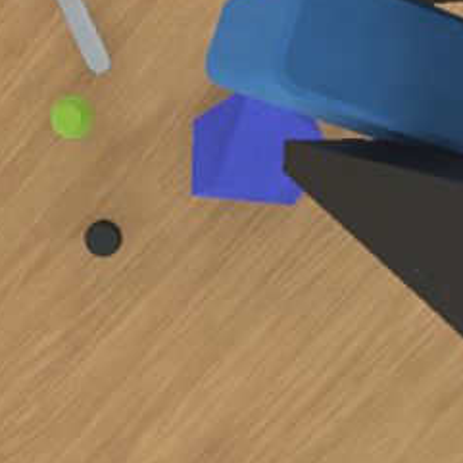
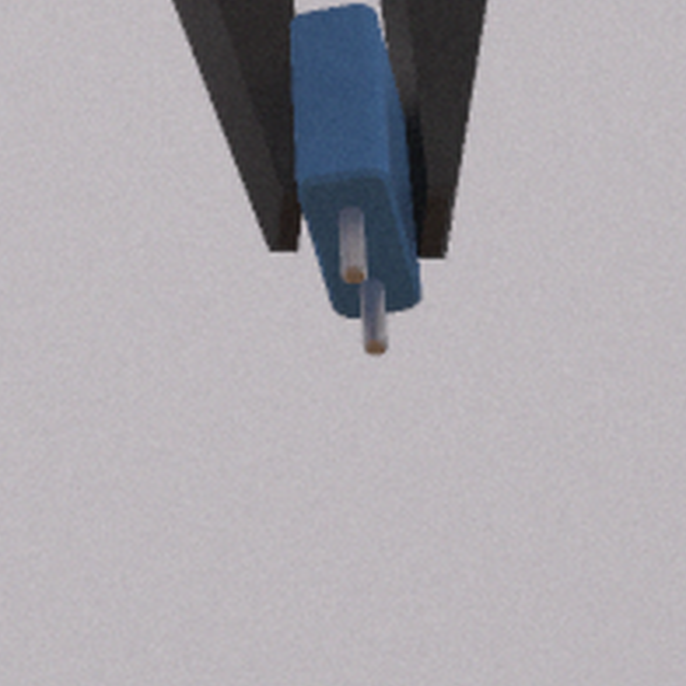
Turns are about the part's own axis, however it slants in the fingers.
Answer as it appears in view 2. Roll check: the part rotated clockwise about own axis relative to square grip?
No
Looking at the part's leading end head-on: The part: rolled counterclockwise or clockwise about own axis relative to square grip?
Counterclockwise
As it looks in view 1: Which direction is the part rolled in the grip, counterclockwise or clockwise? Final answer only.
Clockwise
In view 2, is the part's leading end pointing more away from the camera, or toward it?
Toward
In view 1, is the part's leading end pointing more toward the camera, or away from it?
Away
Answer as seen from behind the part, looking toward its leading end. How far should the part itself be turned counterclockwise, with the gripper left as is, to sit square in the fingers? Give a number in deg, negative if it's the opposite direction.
17
